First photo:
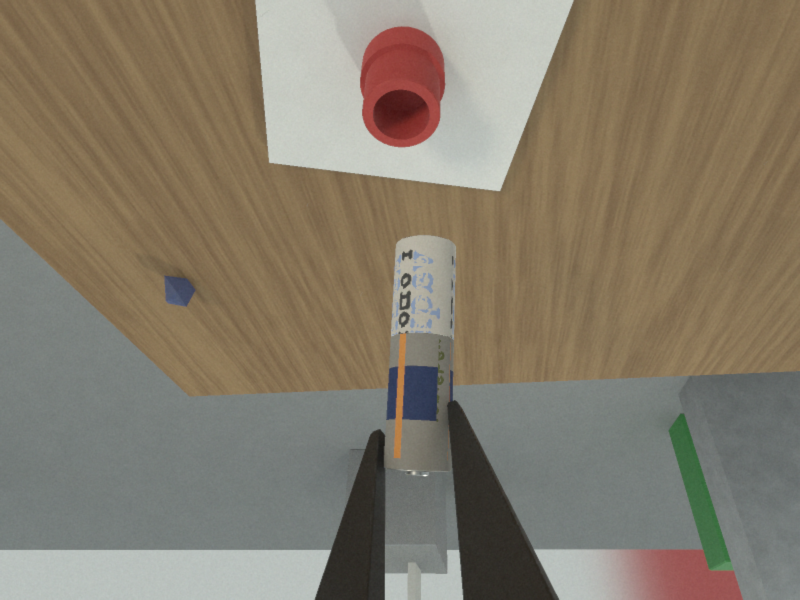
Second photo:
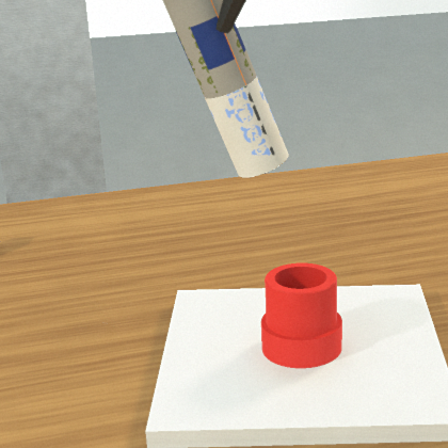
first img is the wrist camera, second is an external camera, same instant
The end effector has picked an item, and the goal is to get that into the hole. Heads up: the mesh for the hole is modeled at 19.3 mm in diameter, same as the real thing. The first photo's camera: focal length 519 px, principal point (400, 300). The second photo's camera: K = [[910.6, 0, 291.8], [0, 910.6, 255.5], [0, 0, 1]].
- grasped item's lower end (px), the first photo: (425, 246)
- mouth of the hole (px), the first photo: (401, 115)
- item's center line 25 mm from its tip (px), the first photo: (422, 326)
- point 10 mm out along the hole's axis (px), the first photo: (400, 134)
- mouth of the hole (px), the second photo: (300, 277)
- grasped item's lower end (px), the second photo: (263, 165)
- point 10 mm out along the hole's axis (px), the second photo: (300, 252)
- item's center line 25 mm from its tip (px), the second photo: (235, 97)
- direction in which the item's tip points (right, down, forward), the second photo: [0.36, 0.84, 0.40]
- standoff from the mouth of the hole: 46.9 mm
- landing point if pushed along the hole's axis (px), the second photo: (268, 290)
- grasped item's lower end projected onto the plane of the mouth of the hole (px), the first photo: (425, 148)

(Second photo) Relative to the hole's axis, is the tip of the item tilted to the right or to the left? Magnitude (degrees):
20° right

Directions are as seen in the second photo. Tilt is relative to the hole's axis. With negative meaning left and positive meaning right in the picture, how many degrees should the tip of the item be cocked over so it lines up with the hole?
-20°

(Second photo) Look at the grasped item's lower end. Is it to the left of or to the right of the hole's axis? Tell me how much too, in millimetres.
12.0 mm left

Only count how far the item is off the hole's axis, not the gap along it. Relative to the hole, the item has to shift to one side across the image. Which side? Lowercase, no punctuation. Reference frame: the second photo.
right

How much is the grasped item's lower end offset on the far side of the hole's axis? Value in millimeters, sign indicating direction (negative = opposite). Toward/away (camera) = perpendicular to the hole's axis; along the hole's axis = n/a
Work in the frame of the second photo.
-10.3

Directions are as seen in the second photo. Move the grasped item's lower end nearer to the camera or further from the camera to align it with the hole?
further

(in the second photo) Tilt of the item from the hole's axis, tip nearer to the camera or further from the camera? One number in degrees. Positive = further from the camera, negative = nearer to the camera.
1

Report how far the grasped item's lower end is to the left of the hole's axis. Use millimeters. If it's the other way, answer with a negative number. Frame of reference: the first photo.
-8.6

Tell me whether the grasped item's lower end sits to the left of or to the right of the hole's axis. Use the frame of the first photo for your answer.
right

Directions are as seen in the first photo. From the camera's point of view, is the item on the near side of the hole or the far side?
The far side.

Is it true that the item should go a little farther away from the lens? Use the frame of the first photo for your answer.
No
